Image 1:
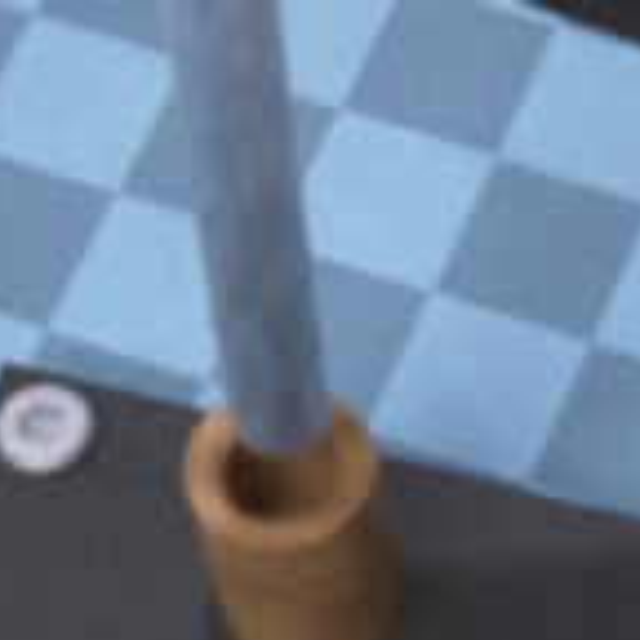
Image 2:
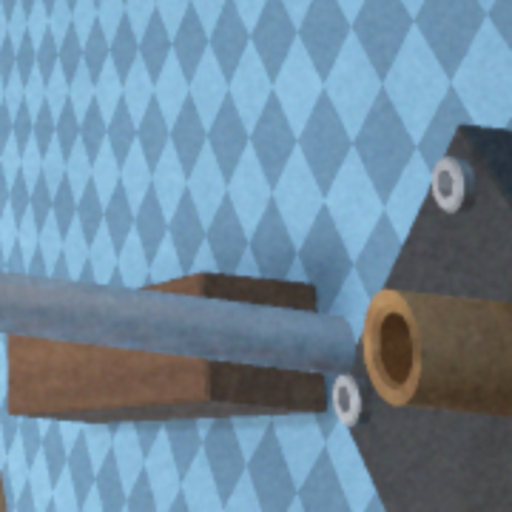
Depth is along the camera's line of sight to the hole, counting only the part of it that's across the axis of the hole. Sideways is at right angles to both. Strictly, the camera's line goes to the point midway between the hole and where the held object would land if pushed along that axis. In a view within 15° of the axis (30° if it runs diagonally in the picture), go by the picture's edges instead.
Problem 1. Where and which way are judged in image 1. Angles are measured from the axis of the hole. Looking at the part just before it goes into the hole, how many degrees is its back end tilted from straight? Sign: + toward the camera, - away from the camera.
-2°
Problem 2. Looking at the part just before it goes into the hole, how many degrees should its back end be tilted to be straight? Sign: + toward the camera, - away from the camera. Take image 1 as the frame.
+2°
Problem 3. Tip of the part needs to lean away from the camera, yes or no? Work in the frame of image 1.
Yes
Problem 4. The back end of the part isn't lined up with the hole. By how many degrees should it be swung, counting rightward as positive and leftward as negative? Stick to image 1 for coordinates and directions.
-4°
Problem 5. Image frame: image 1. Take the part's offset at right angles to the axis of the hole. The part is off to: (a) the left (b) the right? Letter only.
b
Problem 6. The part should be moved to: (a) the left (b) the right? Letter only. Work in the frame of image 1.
a
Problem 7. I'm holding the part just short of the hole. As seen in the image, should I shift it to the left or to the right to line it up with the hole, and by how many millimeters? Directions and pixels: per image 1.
To the left, 0.7 mm
